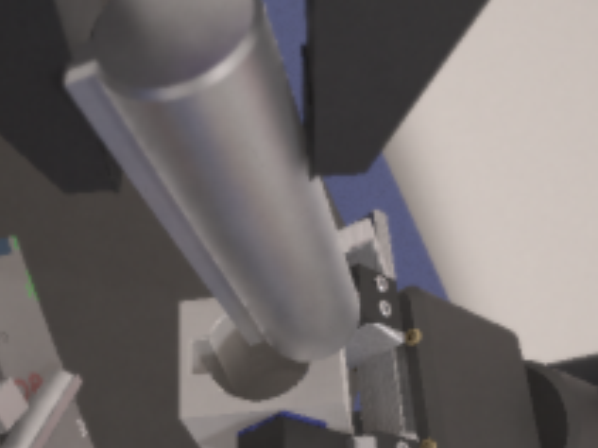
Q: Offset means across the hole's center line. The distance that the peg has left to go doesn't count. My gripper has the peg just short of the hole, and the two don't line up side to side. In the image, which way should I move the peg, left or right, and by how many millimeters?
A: Left, 14.1 mm
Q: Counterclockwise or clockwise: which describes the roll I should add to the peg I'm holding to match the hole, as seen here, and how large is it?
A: Clockwise, 10°.
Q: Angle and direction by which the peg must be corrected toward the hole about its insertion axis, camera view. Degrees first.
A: 10° clockwise
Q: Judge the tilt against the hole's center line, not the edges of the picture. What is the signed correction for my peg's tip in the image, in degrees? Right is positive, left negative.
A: -5°
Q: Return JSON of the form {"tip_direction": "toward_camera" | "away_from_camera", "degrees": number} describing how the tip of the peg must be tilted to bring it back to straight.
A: {"tip_direction": "toward_camera", "degrees": 6}
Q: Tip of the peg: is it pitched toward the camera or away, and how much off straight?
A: Away, 6°
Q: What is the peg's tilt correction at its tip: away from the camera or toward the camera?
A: The tip needs 6° toward the camera.
